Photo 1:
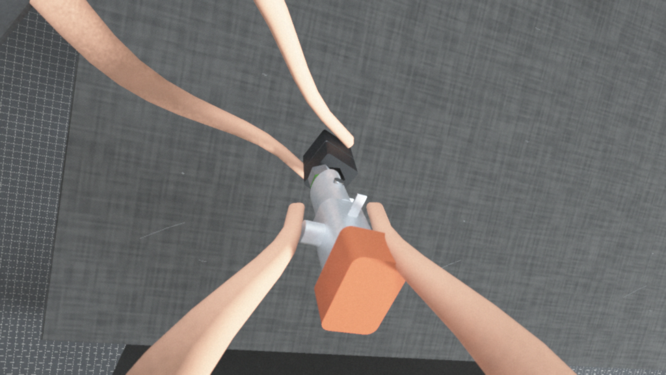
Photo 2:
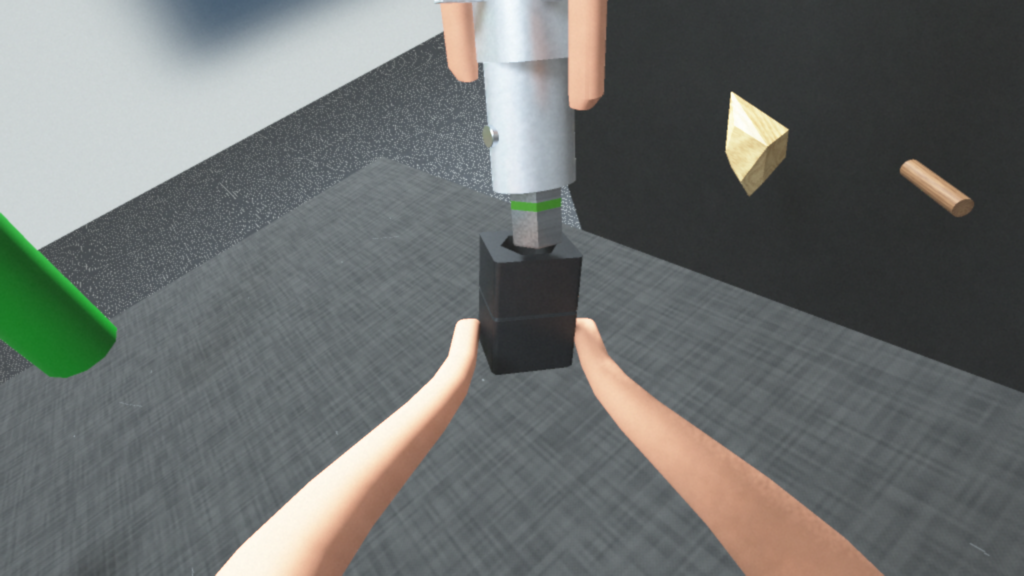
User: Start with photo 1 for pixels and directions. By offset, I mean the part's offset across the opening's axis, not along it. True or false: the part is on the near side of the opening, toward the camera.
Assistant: True

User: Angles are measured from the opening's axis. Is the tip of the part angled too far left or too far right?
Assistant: Too far left

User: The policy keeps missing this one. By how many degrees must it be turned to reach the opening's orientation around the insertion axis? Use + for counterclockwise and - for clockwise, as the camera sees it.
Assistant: -16°

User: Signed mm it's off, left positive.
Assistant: 3.7 mm
